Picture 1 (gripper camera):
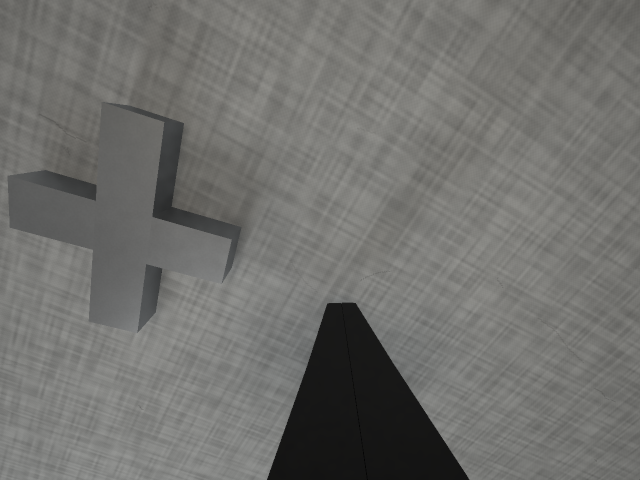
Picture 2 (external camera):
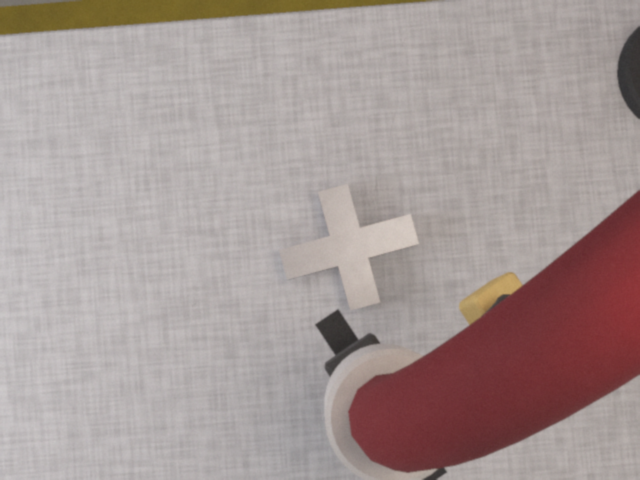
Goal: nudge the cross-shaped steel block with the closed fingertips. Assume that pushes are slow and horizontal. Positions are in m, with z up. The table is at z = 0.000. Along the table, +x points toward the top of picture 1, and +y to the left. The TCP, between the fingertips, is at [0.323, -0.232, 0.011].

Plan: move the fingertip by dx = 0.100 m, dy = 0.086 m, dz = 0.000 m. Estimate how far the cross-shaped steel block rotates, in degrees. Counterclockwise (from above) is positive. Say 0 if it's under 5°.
20

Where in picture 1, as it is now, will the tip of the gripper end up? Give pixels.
[103, 62]
